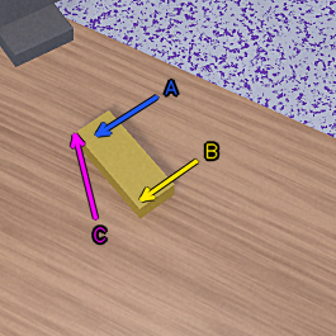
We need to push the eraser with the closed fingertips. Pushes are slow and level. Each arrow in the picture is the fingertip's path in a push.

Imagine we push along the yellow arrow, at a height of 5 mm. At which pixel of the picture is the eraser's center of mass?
[124, 163]

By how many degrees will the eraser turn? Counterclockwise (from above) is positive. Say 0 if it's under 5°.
-35
